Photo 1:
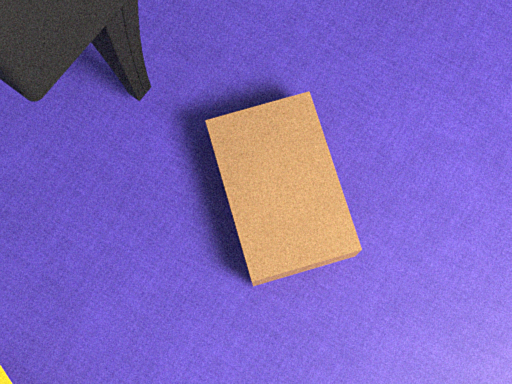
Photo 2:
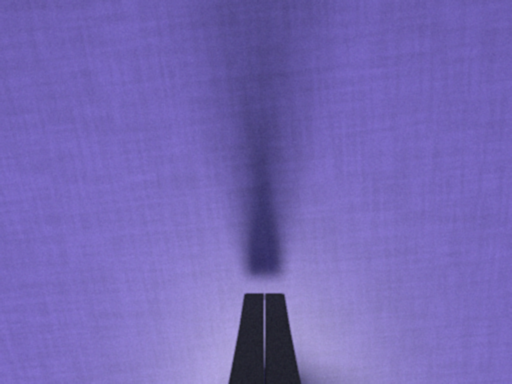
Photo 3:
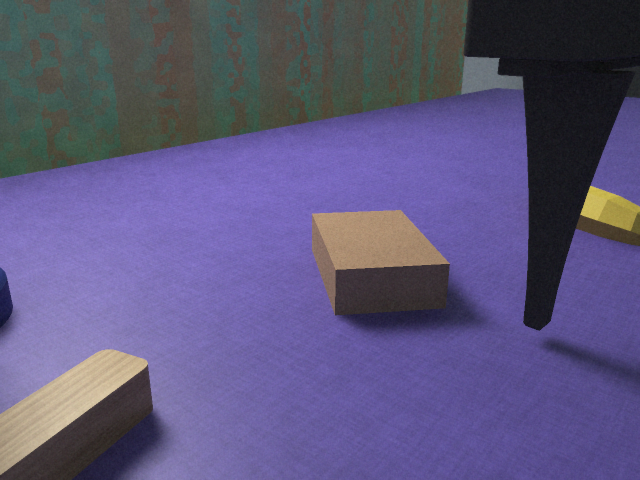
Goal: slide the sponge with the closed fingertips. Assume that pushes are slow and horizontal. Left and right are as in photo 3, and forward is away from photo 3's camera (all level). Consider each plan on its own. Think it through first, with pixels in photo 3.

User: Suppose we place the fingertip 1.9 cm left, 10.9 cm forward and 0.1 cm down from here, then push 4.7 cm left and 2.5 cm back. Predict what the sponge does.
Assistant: Center of mass: (372, 256)
Path: (448, 243) to (380, 257)
Looking along the push, its line passes 0.8 cm right of the center of mass.
Pushing on the right turns it counterclockwise.
Answer: It slides, and turns counterclockwise by about 15° (seen from above).

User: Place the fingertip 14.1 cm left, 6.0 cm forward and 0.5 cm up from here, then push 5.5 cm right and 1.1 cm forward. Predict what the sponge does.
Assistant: Center of mass: (372, 256)
Path: (255, 263) to (350, 257)
Looking along the push, its line passes 0.1 cm left of the center of mass.
That leaves almost no lever to turn it.
Answer: It slides along with almost no turn.
